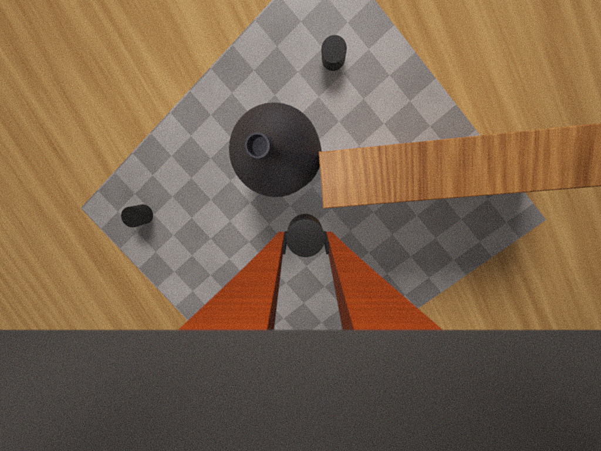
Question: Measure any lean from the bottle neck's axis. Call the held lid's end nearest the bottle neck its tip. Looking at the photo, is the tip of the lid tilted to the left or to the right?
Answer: To the left.
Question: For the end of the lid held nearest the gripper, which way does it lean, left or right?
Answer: right
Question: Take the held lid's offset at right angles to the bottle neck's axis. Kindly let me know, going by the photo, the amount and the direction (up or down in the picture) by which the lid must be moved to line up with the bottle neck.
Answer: Up, 41.0 mm
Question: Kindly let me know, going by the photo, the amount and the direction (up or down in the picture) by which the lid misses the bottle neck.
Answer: Down, 41.0 mm
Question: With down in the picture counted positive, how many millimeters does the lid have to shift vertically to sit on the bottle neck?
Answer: -41.0 mm
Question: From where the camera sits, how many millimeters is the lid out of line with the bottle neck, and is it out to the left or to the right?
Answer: 23.4 mm, to the right
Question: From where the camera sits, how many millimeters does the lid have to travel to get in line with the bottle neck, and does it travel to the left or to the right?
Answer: 23.4 mm, to the left
